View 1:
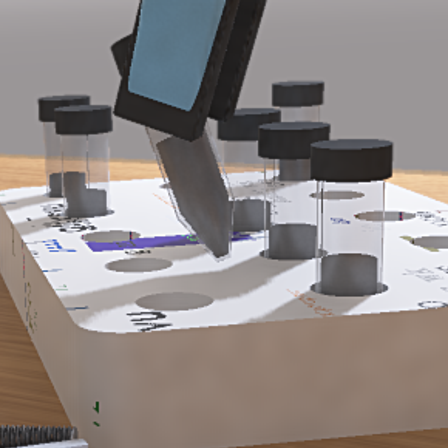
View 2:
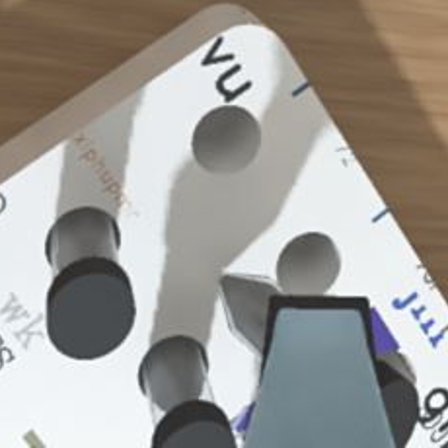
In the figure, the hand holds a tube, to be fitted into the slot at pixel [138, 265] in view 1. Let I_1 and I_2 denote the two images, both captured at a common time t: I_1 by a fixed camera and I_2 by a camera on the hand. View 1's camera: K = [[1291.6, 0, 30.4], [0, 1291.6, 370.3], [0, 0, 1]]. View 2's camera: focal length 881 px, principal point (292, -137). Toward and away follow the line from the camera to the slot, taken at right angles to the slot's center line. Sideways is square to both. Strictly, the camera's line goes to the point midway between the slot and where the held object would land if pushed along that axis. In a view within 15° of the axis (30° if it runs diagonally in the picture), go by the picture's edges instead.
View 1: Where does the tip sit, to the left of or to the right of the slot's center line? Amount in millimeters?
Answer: right, 18.6 mm
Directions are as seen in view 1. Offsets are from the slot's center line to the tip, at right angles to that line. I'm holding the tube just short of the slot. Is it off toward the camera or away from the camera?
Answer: It's off toward the camera.
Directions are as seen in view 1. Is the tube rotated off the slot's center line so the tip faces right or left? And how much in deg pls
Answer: right, 18.4°
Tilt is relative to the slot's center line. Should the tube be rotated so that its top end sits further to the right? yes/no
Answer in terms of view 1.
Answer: yes
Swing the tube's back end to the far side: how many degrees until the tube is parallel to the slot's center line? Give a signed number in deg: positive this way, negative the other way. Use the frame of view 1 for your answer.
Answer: -11.6
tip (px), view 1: (223, 259)
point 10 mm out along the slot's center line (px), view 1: (137, 220)
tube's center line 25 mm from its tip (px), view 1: (184, 149)
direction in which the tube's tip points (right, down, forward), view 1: [0.34, 0.94, 0.05]
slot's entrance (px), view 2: (308, 265)
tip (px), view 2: (222, 279)
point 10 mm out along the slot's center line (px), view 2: (323, 288)
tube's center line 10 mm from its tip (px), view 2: (249, 302)
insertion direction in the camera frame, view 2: [-0.28, -0.04, 0.96]
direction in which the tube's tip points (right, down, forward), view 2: [-0.61, -0.11, 0.79]
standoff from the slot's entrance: 2.2 mm
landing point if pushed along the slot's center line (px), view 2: (220, 274)
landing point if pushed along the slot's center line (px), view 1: (223, 269)
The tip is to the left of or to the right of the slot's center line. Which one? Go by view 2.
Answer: left
